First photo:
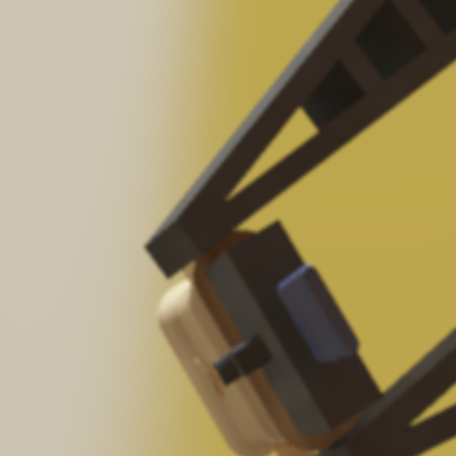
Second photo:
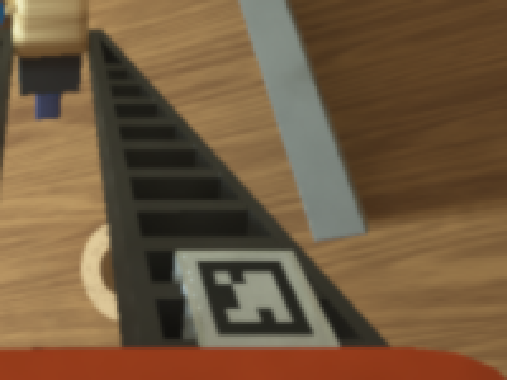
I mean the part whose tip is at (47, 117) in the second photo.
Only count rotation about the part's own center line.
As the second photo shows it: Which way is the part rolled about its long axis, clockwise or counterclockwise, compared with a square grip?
Counterclockwise
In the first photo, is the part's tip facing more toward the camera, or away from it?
Toward
